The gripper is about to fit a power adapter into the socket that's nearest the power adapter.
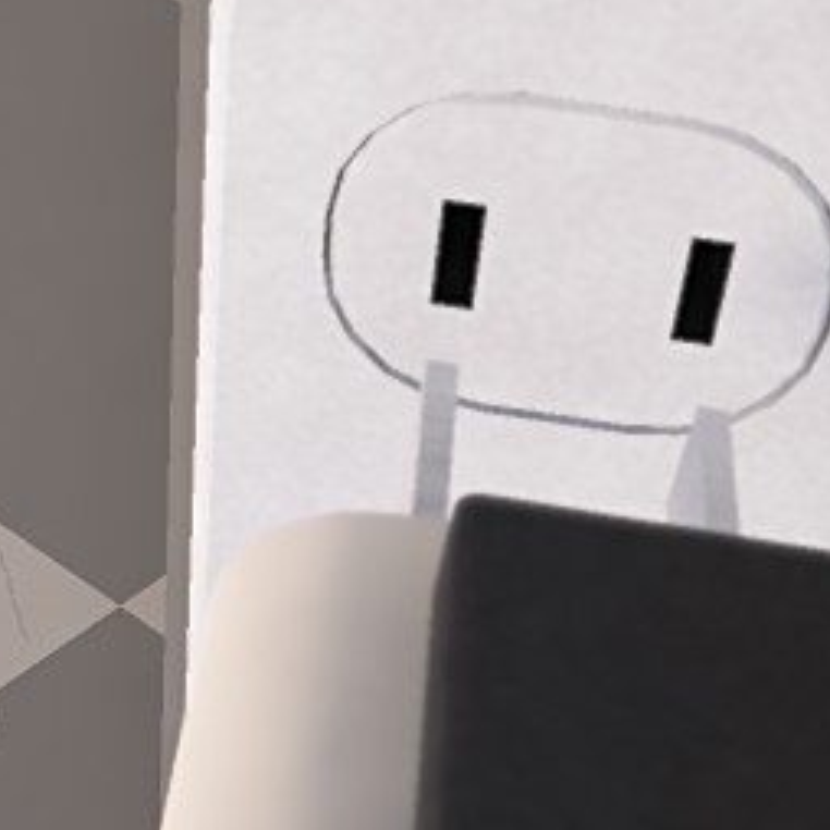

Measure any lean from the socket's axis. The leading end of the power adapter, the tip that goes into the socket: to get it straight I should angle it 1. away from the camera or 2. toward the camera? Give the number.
2
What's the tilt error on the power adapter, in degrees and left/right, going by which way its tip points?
4° left
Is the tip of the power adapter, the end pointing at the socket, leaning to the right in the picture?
No
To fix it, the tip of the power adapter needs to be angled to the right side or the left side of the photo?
It needs to be angled to the right side.
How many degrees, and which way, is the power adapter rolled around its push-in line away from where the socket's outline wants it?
4° clockwise.
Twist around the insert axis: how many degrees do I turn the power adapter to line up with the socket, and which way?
4°, counterclockwise
